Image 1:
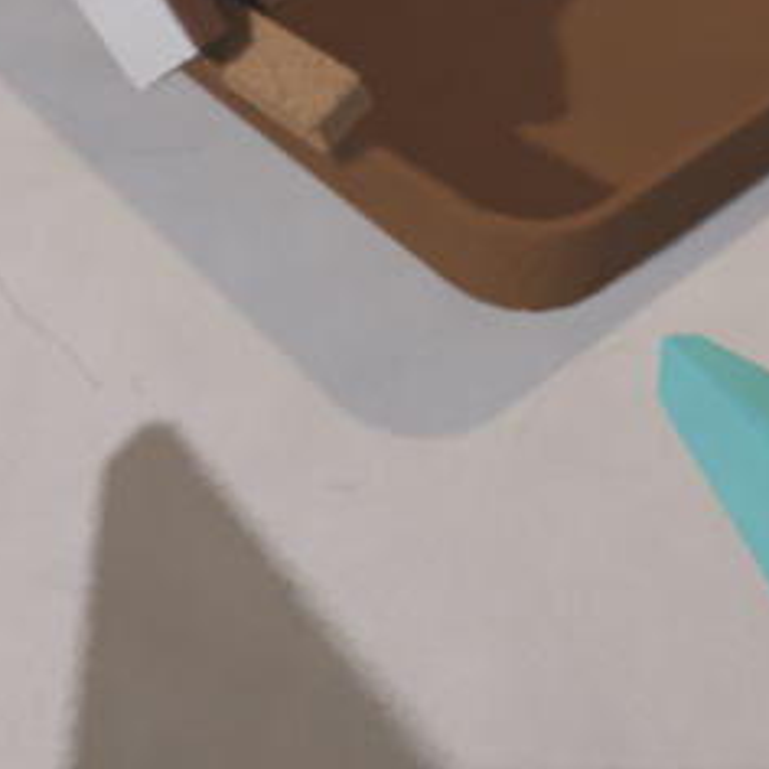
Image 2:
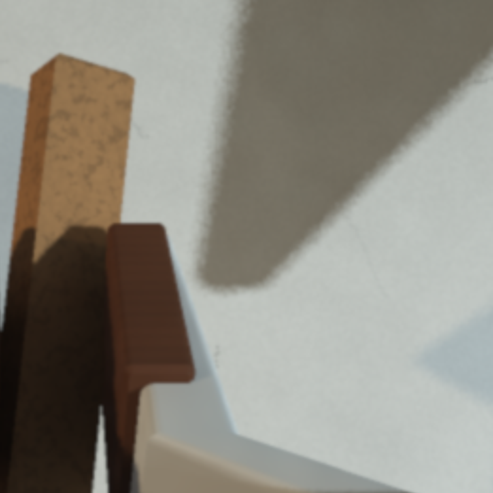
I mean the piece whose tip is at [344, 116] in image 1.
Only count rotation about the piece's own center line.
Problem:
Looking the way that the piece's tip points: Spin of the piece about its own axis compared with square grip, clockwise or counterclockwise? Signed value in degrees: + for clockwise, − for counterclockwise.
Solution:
25

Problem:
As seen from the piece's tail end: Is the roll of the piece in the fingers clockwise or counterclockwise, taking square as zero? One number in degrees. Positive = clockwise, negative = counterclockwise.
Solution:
25
